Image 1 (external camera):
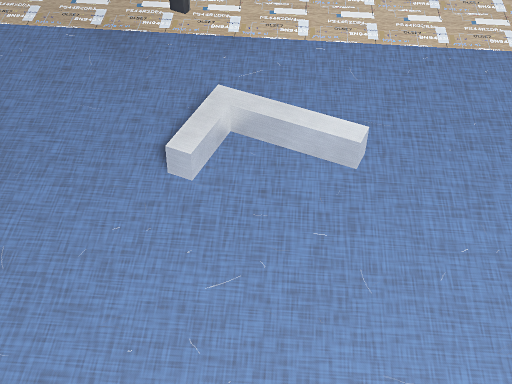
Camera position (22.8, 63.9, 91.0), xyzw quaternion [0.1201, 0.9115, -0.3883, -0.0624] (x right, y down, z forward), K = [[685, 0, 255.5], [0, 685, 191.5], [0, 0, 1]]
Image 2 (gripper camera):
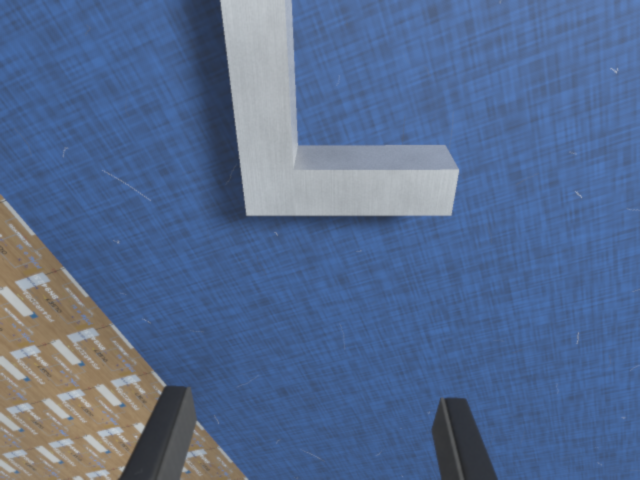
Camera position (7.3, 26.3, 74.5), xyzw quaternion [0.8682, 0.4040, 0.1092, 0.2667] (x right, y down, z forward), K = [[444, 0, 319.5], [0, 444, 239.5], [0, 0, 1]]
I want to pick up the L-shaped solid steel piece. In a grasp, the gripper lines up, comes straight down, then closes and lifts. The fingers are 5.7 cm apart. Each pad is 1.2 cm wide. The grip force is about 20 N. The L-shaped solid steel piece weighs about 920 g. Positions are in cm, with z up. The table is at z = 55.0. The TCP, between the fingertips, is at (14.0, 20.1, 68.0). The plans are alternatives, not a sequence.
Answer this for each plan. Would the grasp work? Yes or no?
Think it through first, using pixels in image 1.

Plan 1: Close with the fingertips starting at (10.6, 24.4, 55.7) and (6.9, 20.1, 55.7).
Open fingertips: (262, 154) and (289, 115)
Their height above the table: 0.7 cm
Way in: clear.
The fingers overlap it by 2.0 cm from their tips.
Width at the pads: 2.1 cm
Once gripped, the pads press on it head-on.
Weight: about 920 g
Center of mass: (256, 129), 2.0 cm horizontally from the middle of where it's gripped
The pads can hold that.
Answer: Yes

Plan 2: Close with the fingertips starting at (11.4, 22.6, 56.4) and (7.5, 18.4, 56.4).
Open fingertips: (246, 134) and (277, 97)
Their height above the table: 1.4 cm
Way in: clear.
The fingers overlap it by 1.3 cm from their tips.
Width at the pads: 2.1 cm
Once gripped, the pads press on it head-on.
Weight: about 920 g
Center of mass: (256, 129), 1.6 cm horizontally from the middle of where it's gripped
The pads can hold that.
Answer: Yes
